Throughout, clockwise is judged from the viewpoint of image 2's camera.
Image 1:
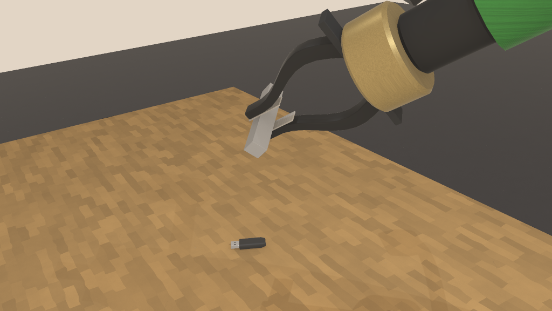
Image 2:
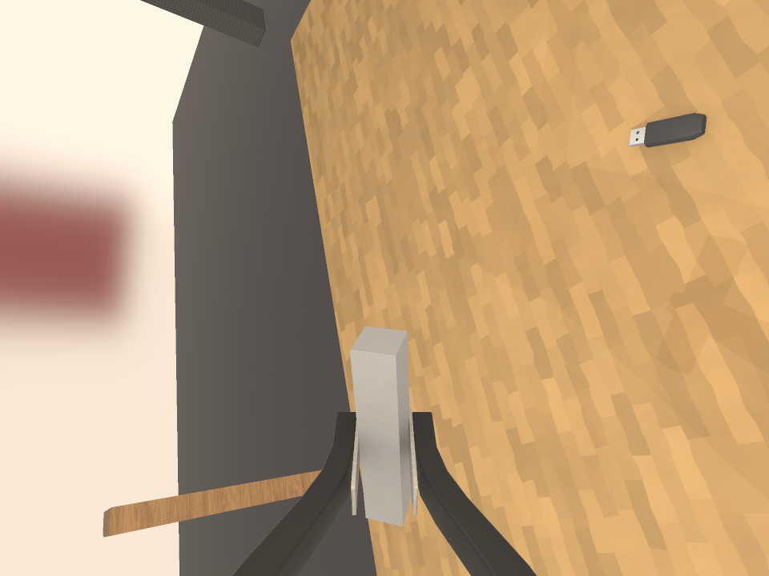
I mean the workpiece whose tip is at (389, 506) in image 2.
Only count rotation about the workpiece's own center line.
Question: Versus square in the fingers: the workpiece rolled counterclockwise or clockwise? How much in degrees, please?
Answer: Clockwise, 16°
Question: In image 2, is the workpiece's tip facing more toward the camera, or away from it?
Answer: Away
